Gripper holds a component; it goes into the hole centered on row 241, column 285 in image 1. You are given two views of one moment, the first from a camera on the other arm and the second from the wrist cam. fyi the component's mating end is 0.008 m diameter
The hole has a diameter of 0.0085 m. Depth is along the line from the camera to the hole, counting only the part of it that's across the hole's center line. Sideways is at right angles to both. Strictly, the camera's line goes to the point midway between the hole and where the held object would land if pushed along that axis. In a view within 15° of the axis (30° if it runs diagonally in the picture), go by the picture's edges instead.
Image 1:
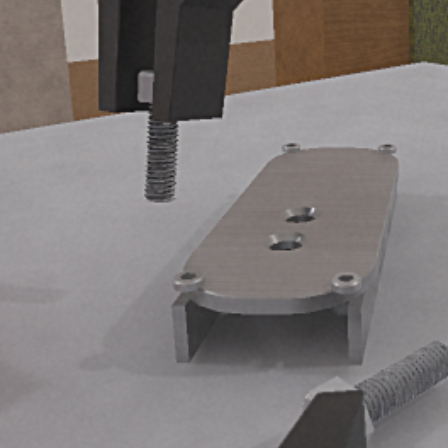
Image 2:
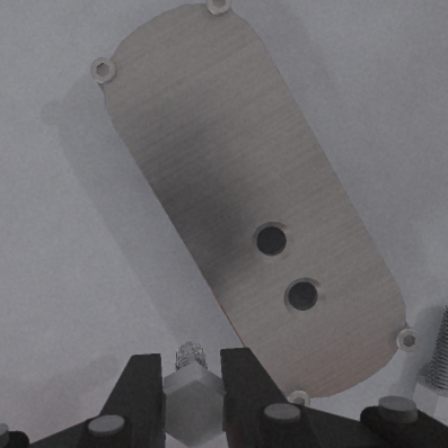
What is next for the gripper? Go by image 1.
Tilt the component's tail end 6° left and 6° closer to the camera, pivoting on its tip. Shift the component 30.8 mm right and 16.3 mm closer to the camera. Then push it straight in.
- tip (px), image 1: (159, 199)
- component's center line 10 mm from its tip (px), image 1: (161, 162)
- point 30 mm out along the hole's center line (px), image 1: (280, 128)
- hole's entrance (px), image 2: (304, 298)
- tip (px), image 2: (190, 356)
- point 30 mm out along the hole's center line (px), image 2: (343, 346)
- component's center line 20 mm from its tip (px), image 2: (192, 385)
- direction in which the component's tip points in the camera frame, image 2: [-0.01, 0.07, 1.00]
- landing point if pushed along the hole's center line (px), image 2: (189, 341)
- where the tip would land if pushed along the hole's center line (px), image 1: (162, 231)
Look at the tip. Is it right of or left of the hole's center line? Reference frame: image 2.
left
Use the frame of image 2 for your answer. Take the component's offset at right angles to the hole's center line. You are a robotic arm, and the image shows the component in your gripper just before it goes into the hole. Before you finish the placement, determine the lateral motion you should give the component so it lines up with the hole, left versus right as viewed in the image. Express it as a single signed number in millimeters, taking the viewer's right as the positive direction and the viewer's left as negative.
+34.8 mm
